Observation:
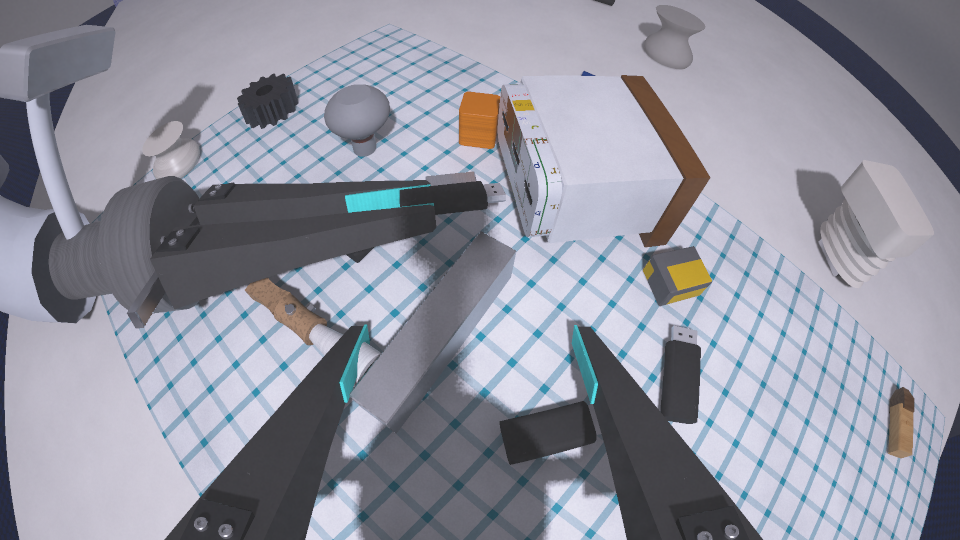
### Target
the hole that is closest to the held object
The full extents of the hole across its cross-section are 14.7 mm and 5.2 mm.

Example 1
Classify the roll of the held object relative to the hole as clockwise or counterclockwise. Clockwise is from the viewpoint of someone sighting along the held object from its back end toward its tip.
Counterclockwise

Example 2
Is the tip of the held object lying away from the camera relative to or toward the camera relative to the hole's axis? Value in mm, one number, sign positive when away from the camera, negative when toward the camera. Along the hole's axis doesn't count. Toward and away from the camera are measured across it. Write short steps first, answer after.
Tip at (503, 192), hole at (528, 192)
Gap along the axis ≈ 11.0 mm
Pushed straight in, it lands at (525, 190)
Its miss has a component of 2.1 px away from the camera
Scale that way ≈ 0.52 px/mm
Offset = 2.1 / 0.52 = 4.0 mm
Answer: 4.0

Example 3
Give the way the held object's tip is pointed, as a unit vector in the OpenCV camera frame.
[0.99, -0.12, 0.12]

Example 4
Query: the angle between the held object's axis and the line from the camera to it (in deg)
79 deg

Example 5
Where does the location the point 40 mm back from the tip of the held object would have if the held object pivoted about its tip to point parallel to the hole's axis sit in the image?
(417, 201)
